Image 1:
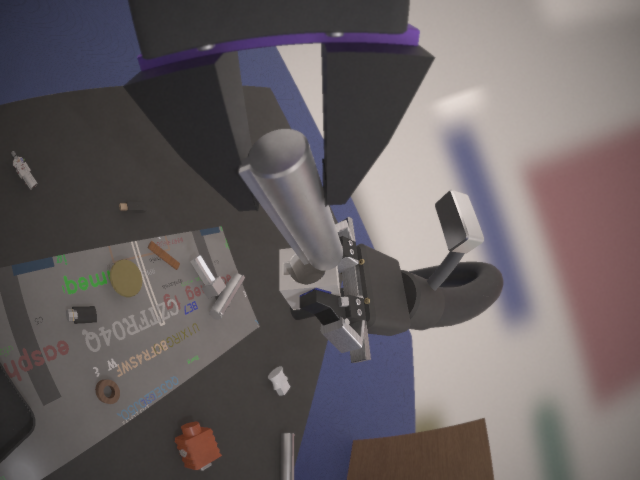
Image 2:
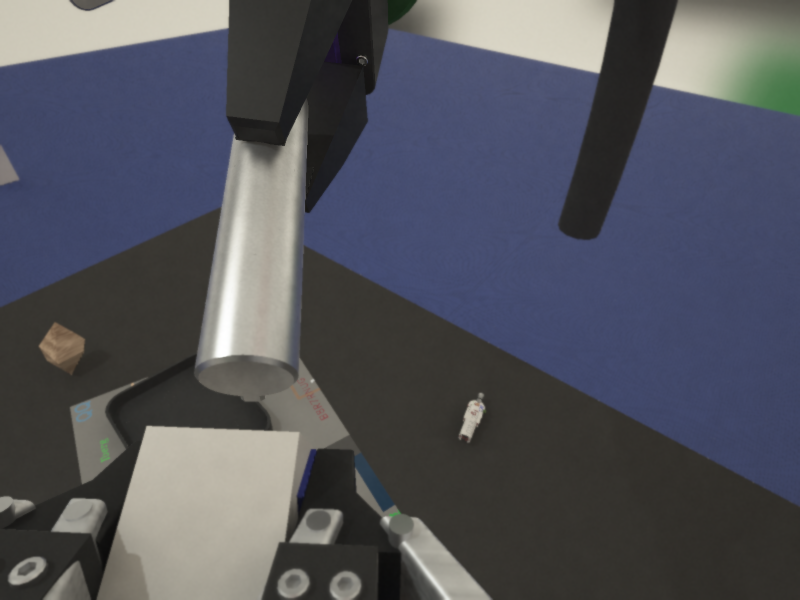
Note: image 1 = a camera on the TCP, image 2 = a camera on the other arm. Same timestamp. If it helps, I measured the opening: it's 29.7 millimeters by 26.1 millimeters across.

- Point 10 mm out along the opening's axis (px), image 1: [304, 259]
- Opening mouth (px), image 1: [307, 266]
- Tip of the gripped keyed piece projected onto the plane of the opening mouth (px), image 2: [236, 434]
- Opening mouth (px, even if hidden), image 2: [249, 445]
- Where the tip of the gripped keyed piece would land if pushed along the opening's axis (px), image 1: [327, 262]
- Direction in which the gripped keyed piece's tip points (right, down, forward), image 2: [0.08, 0.85, -0.53]
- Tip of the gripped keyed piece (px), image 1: [325, 254]
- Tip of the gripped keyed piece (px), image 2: [247, 380]
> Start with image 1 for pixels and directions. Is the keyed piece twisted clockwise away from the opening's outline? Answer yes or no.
No
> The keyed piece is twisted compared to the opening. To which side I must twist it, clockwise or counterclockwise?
Clockwise
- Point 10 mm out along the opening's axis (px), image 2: [257, 405]
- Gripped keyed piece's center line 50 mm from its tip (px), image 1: [308, 218]
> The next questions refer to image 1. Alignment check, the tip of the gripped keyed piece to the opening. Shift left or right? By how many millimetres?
Left, 14.1 mm
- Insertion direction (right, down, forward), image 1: [0.11, 0.52, 0.85]
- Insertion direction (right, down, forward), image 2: [-0.04, 0.88, -0.47]
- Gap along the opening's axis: 12.1 mm
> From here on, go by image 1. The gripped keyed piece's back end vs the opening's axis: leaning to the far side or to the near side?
Near side
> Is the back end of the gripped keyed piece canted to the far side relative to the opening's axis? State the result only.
No
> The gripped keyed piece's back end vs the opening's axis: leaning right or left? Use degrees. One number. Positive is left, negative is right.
5
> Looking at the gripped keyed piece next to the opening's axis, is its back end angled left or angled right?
Left
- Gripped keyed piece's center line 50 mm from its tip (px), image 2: [263, 215]
